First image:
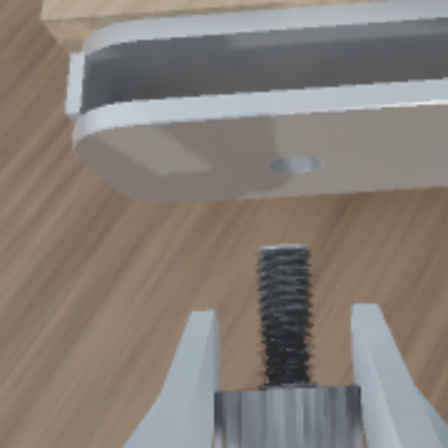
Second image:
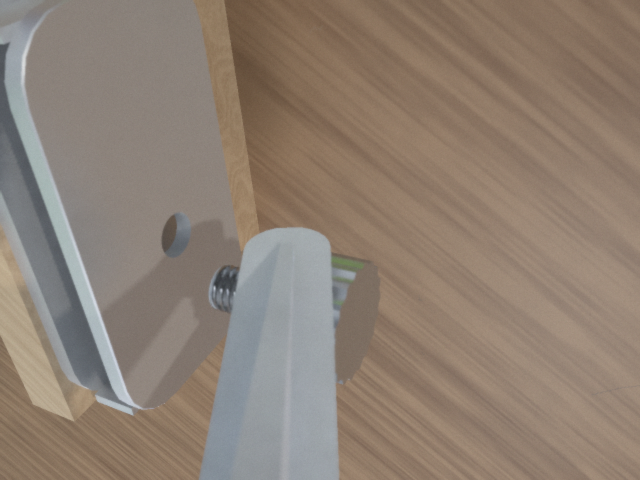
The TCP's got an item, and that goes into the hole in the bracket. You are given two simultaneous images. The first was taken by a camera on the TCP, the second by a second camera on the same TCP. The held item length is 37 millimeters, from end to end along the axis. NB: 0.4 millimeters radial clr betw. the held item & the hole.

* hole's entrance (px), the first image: [296, 165]
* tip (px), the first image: [283, 248]
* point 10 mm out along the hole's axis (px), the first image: [298, 206]
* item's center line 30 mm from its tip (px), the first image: [288, 407]
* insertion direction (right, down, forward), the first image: [-0.05, -0.91, 0.40]
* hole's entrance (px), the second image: [176, 235]
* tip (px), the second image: [220, 286]
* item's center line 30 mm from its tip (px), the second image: [329, 314]
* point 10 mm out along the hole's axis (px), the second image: [206, 242]
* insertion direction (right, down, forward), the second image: [-0.89, -0.19, 0.40]
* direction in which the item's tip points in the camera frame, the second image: [-0.90, -0.19, 0.38]
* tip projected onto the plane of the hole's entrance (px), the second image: [152, 268]
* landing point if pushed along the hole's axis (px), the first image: [279, 149]
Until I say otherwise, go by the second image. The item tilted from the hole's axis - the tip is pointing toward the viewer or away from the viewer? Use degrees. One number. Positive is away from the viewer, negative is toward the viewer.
-1.3
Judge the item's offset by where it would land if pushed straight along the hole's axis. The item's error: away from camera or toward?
Toward the camera.
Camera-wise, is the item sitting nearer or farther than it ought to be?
nearer
